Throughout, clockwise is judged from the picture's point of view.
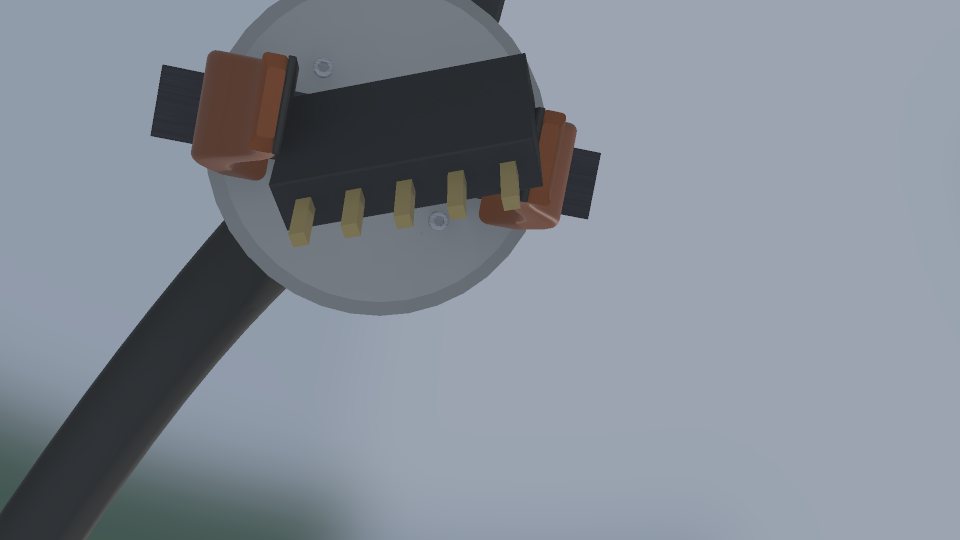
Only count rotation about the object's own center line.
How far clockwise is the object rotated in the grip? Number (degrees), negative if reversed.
-25

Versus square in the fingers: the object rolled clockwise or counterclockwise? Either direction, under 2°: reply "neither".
counterclockwise
